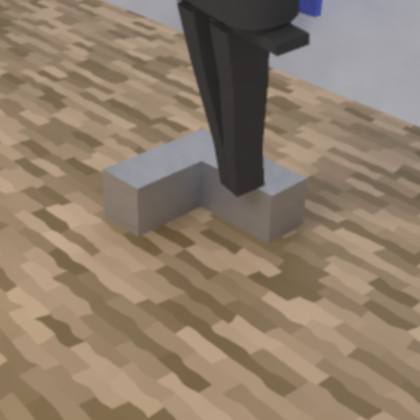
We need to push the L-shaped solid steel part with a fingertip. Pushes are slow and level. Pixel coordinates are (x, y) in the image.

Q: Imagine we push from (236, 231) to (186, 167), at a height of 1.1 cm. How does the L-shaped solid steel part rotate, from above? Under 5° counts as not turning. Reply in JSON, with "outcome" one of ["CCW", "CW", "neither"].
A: {"outcome": "CW"}
